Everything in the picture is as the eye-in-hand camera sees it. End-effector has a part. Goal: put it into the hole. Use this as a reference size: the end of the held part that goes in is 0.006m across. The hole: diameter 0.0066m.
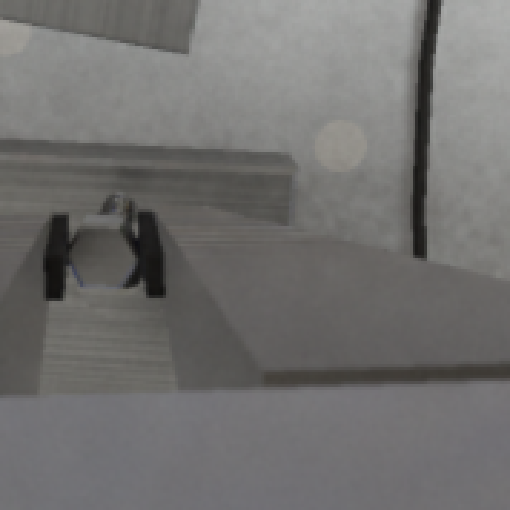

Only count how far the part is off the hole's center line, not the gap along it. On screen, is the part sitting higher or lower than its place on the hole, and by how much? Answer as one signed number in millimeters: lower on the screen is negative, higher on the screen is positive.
+14 mm
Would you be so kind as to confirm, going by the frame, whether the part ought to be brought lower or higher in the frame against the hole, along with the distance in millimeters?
Lower, 14 mm
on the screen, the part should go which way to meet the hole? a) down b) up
a
